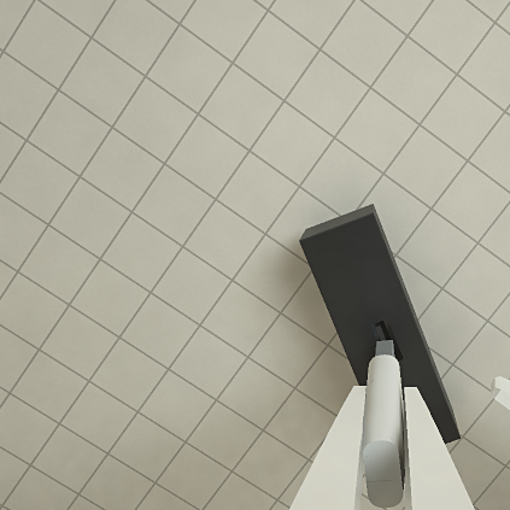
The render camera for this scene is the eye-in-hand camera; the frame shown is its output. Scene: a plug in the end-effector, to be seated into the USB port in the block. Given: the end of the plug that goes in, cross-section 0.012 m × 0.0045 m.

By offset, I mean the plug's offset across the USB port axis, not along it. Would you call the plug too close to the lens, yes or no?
No
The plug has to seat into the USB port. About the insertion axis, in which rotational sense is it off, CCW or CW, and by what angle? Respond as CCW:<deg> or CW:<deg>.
CW:15
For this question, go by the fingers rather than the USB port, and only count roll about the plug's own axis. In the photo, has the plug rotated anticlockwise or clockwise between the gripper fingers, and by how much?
It has rotated 7° anticlockwise between the fingers.
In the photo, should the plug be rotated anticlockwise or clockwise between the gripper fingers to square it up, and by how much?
It should be rotated 7° clockwise between the fingers.
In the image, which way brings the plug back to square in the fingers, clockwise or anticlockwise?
clockwise
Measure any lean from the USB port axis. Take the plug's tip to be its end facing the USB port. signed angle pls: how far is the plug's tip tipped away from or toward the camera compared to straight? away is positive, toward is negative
-2°
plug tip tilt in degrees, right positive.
2
